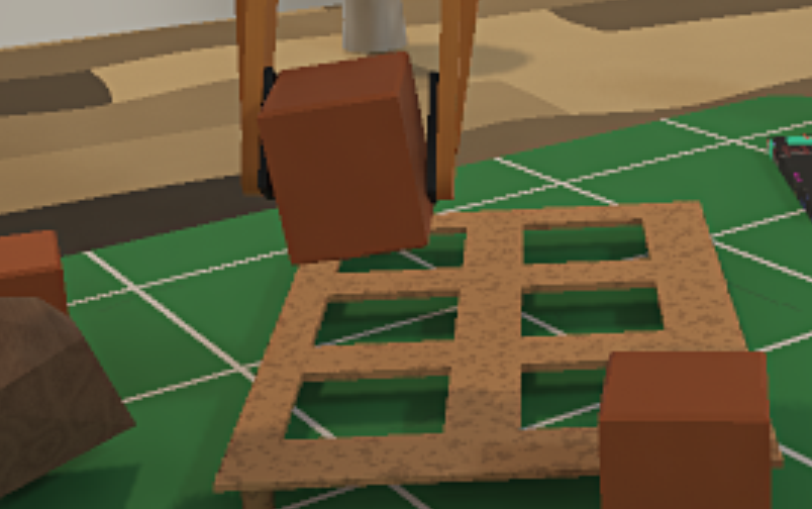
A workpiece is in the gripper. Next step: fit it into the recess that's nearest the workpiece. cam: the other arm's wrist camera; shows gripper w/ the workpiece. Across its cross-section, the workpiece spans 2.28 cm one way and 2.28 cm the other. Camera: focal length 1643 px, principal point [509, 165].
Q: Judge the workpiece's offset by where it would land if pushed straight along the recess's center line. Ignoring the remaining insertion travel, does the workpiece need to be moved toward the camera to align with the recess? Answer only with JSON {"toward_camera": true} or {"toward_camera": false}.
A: {"toward_camera": true}

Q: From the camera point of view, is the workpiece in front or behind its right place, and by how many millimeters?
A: Behind, 12.1 mm

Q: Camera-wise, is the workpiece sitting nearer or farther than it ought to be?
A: farther

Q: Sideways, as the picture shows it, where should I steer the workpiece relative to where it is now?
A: Further left

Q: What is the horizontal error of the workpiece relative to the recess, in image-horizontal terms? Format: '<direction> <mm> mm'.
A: right 2.1 mm

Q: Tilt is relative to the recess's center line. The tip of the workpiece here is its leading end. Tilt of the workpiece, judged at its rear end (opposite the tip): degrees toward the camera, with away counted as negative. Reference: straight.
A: 3.8°

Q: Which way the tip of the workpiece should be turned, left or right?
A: It should be turned to the left.

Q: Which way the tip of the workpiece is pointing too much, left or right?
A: It points too much to the right.
